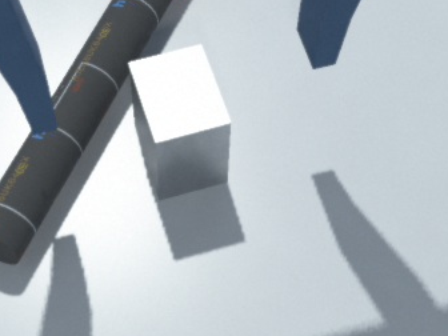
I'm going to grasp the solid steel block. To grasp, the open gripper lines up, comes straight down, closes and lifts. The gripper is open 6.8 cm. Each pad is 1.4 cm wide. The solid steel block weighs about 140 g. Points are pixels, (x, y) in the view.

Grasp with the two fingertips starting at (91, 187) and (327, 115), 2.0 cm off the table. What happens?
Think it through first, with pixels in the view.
Way in: clear.
The fingers overlap it by 1.2 cm from their tips.
Width at the pads: 2.0 cm
Once gripped, the pads press on it head-on.
Weight: about 140 g
Center of mass: (179, 124), 1.1 cm horizontally from the middle of where it's gripped
The pads can hold that.
Answer: It's held firmly, and lifts cleanly.
